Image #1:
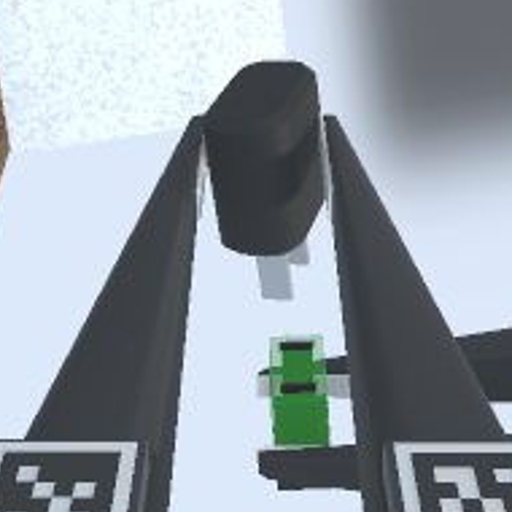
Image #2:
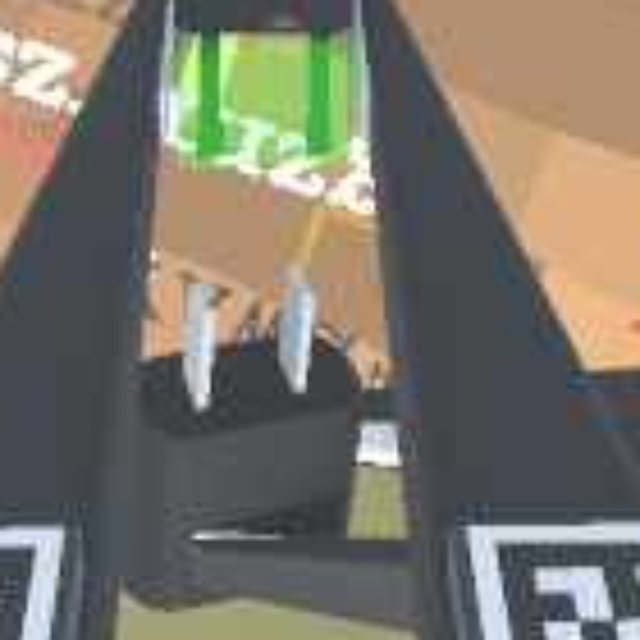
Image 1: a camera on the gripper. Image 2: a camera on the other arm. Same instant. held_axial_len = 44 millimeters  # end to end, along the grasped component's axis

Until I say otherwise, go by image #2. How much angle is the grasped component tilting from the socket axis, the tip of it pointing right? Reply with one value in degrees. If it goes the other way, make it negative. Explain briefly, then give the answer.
Tip at (252, 288)
30 mm back along its center line: (235, 470)
If it were straight, that would be at (253, 481)
The difference has a component of 18.2 px left
At about 7.75 px/mm, that's 18.2 / 7.75 = 2.3 mm
Its tail end leans asin(2.3 / 30) = 4° that way, so its tip points right
Answer: +4
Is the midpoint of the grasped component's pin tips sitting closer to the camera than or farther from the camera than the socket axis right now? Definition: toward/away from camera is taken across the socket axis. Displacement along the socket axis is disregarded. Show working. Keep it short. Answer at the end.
Image #2: tip at (252, 288), socket at (264, 138)
Image #1: tip at (286, 280), socket at (297, 366)
Let g be the gap along the axis, d the offset away from image #2's camera, and s the offset to the right in image #2
s ≈ -1.5 mm
In image #2 it looks 18.0 mm out along the axis: 0.84 g - 0.54 d = 18.0
In image #1 it looks -1.0 mm across the axis (right is positive): -1.0 d - 0.02 s = -1.0
Solving: g = 22.1 mm, d = 1.0 mm
Answer: farther
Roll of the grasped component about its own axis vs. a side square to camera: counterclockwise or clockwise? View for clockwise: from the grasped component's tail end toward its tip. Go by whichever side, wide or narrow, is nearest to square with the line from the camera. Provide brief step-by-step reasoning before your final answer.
Across its tip, its midline runs from (196, 297) to (306, 279)
Square to the camera, that would run from (194, 282) to (310, 293)
So it's rolled about 21° clockwise
Answer: clockwise
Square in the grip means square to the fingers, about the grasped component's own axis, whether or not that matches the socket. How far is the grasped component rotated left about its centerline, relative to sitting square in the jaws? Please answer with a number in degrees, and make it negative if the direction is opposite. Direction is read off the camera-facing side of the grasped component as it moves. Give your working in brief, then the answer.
Across its tip, its midline runs from (196, 297) to (306, 279)
Square in the fingers, that would run from (194, 285) to (310, 291)
So it's rolled about 18° right
Answer: -18
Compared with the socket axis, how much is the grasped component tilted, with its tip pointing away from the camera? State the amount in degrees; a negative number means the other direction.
-4
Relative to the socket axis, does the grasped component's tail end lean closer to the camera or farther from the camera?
farther
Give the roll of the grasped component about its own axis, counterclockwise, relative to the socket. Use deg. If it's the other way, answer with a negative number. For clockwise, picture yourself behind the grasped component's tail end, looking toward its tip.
-18
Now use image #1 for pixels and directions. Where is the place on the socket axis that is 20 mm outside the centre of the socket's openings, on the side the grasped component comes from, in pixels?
(292, 293)
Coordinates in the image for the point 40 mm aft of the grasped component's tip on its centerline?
(261, 109)
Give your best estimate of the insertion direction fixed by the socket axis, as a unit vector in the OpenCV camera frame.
[0.07, 0.90, 0.42]
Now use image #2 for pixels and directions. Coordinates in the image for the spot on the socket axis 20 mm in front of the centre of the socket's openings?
(264, 279)
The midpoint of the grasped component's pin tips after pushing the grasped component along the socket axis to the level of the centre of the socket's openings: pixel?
(251, 133)
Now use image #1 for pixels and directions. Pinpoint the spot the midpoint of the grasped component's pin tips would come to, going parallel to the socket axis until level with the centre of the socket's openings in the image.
(292, 361)
